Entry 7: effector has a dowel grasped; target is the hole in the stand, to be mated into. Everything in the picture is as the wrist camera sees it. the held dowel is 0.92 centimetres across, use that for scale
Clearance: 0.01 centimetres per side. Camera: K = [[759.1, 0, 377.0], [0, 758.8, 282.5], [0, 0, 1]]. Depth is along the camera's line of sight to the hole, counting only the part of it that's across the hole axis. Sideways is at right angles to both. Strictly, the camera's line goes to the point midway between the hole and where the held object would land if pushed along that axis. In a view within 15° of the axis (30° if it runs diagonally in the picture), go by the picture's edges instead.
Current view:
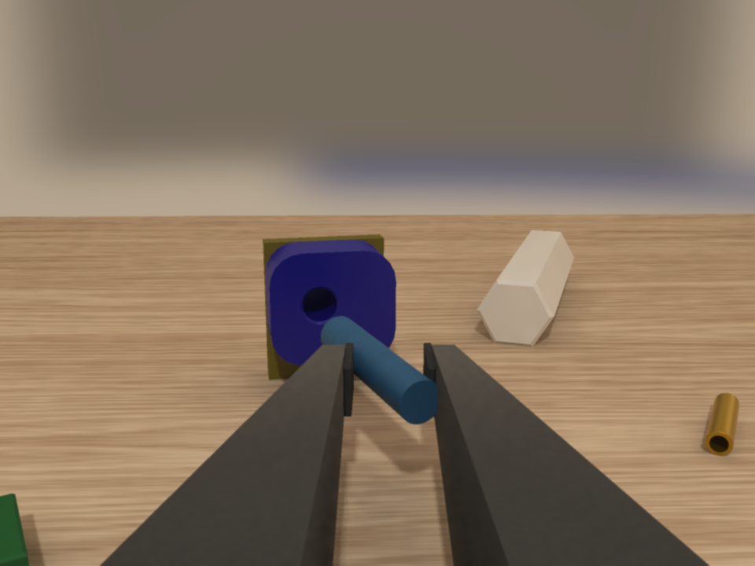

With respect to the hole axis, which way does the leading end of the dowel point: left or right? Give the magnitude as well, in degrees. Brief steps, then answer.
Leading end at [338, 334]
30 mm back along its center line: [394, 380]
If it were straight, that would be at [361, 379]
The difference has a component of 28.9 px right
At about 4.9 px/mm, that's 28.9 / 4.9 = 5.9 mm
Its back end leans asin(5.9 / 30) = 11° that way, so its leading end points left
Answer: 11° left

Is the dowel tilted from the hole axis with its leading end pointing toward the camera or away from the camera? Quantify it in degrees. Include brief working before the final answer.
Leading end at [338, 334]
30 mm back along its center line: [394, 380]
If it were straight, that would be at [361, 379]
The difference has a component of 16.7 px away from the camera
At about 4.48 px/mm, that's 16.7 / 4.48 = 3.7 mm
Its back end leans asin(3.7 / 30) = 7° that way, so its leading end points toward the camera
Answer: 7° toward
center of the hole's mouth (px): [320, 305]
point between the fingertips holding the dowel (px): [388, 365]
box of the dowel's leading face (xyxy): [320, 316, 355, 352]
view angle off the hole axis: 18°
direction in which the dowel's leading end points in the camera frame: [-0.43, -0.26, 0.87]
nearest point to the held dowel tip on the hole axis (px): [334, 334]
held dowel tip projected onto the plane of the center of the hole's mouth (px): [323, 305]
